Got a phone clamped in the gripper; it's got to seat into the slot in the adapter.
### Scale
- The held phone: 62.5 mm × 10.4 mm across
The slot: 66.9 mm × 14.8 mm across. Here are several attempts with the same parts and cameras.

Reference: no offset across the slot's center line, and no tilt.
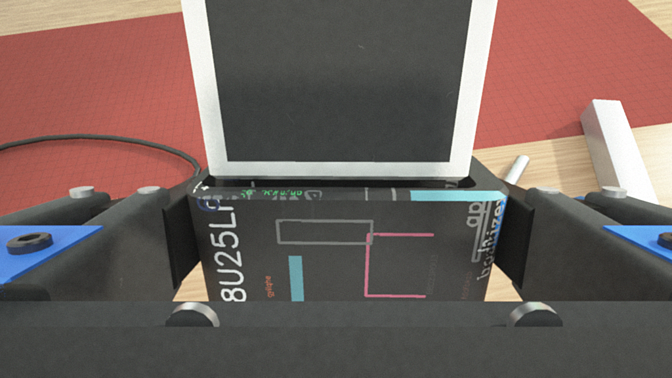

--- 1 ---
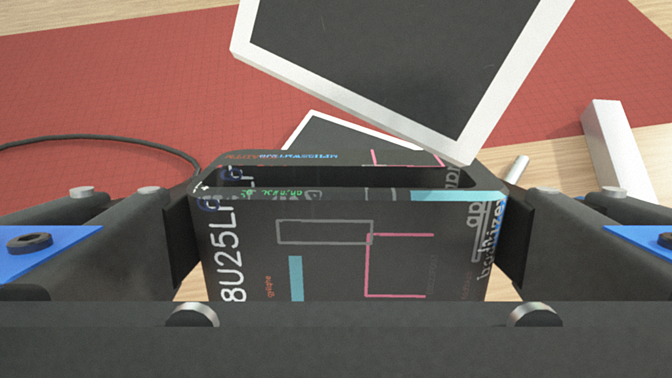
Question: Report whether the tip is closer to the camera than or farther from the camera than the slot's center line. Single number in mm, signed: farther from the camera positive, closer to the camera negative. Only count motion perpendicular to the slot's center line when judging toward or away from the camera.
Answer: +3.0
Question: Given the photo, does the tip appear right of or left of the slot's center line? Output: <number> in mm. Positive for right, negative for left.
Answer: +2.0
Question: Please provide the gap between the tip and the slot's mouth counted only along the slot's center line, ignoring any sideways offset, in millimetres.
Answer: 16.7 mm

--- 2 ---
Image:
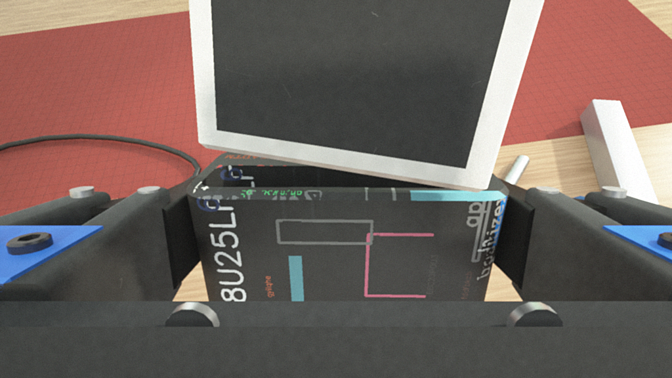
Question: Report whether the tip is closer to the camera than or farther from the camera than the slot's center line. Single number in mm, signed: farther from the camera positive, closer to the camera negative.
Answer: -8.7
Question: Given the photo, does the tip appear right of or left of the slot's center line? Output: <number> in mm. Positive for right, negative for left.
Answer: -0.3
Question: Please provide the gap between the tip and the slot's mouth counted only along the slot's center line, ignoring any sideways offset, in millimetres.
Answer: 6.4 mm
